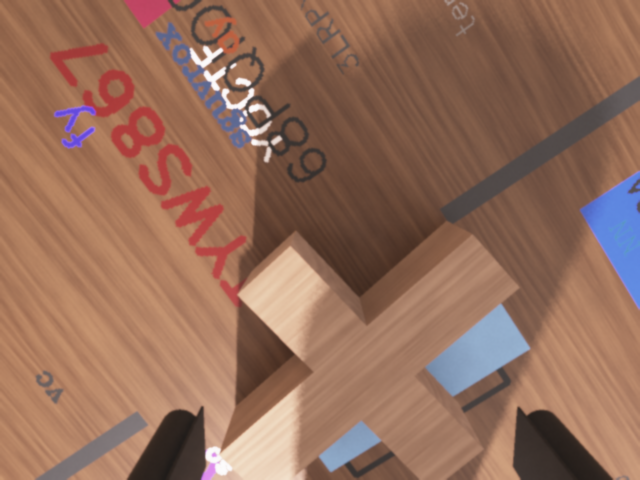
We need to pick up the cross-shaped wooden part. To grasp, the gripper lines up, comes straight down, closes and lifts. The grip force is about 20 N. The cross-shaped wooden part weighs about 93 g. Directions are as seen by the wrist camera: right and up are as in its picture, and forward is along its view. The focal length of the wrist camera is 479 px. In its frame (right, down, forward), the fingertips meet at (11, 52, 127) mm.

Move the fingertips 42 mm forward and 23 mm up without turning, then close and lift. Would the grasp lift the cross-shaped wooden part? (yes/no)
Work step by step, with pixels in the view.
Open fingertips: (232, 323) and (465, 323)
Their height above the table: 26 mm
Way in: a finger hits the cross-shaped wooden part at (472, 327).
Answer: no
